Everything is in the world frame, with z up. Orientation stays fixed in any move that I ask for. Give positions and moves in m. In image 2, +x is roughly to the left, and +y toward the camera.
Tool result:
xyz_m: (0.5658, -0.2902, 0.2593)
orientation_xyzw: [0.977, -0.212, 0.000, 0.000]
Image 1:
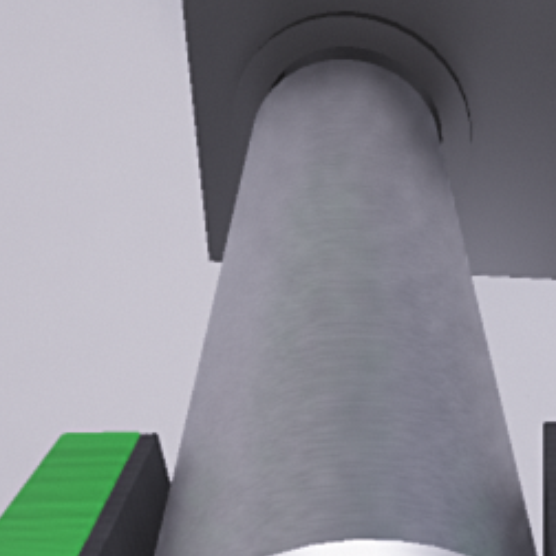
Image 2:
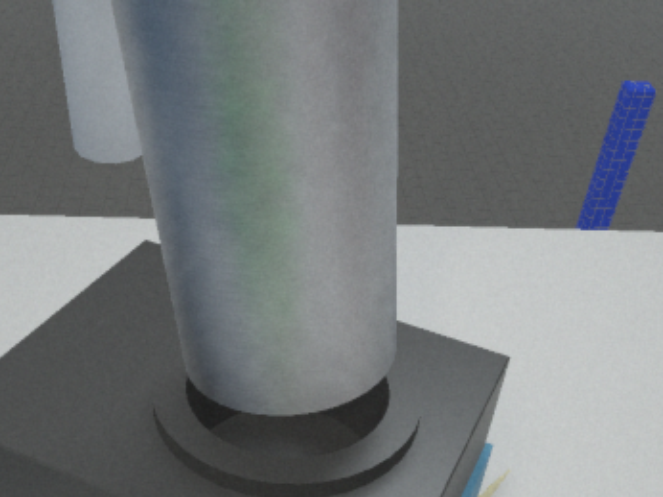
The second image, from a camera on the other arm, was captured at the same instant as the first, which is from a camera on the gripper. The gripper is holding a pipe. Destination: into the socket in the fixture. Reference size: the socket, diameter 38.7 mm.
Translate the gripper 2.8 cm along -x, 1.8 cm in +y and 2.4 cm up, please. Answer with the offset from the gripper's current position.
(-0.0280, 0.0180, 0.0240)

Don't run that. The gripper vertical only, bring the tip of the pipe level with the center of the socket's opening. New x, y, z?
(0.5658, -0.2902, 0.2506)
